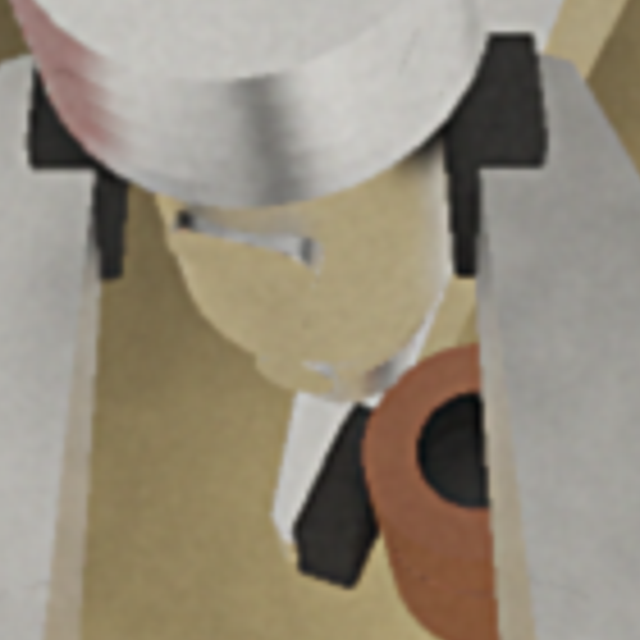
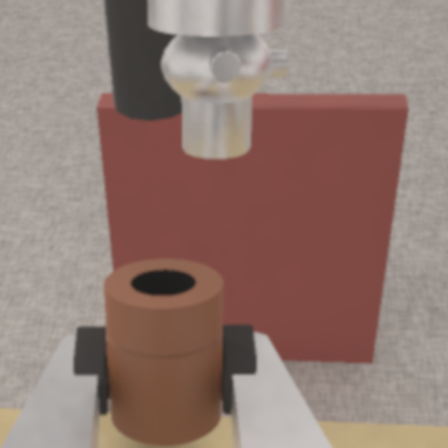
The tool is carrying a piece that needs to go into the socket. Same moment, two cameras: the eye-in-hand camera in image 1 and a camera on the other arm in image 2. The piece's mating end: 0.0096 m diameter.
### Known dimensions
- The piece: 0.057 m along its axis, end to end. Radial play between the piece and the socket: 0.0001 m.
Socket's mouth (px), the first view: (479, 449)
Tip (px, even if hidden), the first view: (346, 343)
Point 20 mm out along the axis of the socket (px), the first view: (462, 340)
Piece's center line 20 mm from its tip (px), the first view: (313, 212)
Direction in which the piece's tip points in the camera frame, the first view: [0.11, 0.45, 0.88]
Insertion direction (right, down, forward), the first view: [0.11, 0.45, 0.88]
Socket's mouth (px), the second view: (163, 282)
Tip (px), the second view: (216, 148)
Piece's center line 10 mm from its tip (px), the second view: (217, 75)
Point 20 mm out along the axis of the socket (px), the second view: (160, 149)
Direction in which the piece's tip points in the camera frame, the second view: [0.02, 0.85, 0.52]
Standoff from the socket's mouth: 19.2 mm
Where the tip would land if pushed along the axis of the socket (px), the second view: (215, 274)
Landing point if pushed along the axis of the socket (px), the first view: (372, 447)
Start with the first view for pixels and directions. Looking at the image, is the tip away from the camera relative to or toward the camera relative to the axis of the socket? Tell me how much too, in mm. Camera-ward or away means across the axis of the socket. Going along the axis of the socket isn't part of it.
1.9 mm away
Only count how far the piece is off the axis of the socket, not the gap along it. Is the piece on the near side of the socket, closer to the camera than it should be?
No
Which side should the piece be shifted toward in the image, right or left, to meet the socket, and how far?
Right, 8.0 mm
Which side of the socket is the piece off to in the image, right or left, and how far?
Left, 8.0 mm
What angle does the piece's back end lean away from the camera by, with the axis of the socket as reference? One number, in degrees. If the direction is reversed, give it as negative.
0
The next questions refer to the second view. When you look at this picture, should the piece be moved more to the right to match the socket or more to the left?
left
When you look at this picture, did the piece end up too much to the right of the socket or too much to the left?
right
